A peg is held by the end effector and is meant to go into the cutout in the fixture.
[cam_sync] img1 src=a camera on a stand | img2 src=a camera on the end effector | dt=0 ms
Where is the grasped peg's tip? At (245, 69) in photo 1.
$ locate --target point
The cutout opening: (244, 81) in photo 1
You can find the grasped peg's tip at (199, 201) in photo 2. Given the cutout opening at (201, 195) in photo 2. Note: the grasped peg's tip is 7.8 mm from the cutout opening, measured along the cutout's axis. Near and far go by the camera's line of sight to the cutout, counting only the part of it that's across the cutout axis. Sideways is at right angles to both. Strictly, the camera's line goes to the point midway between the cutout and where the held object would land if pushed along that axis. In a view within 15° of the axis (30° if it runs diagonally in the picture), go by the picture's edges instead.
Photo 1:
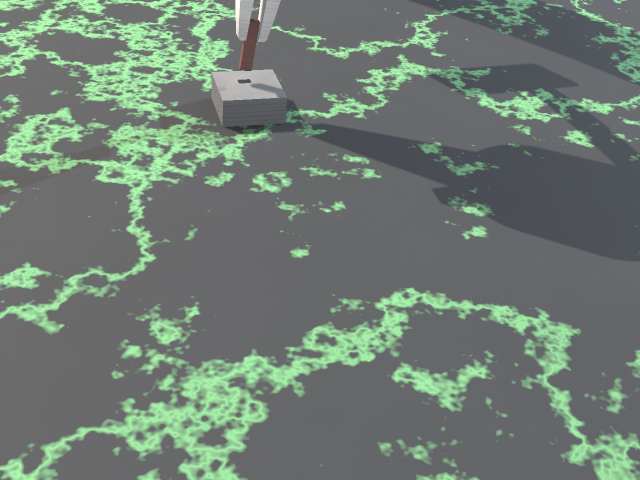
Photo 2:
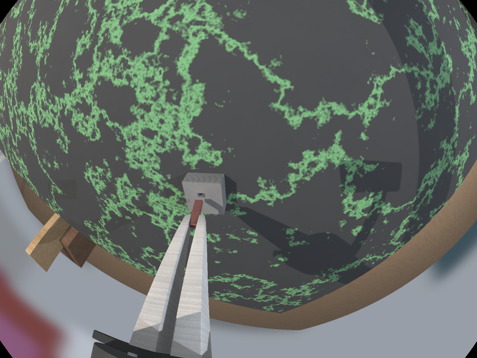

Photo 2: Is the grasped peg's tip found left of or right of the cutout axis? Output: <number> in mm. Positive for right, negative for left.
+0.3

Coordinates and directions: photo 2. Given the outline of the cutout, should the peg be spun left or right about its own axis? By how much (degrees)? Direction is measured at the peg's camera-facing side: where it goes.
Hard to tell from this view: somewhere between 8 degrees left and 32 degrees right. I'd look again from closer, or from another side.
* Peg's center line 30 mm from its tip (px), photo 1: (253, 20)
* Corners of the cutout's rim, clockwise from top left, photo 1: (237, 79), (250, 79), (252, 82), (238, 83)
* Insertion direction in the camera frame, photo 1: [-0.08, 0.81, 0.58]
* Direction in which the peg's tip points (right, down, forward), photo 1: [-0.20, 0.81, 0.54]
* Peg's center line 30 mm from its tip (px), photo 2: (193, 226)
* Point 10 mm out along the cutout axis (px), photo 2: (198, 202)
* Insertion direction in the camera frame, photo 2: [0.11, -0.56, 0.82]
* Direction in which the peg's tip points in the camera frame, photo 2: [-0.02, -0.56, 0.83]
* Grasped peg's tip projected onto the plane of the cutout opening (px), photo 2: (201, 196)
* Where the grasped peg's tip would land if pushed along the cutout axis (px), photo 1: (244, 81)
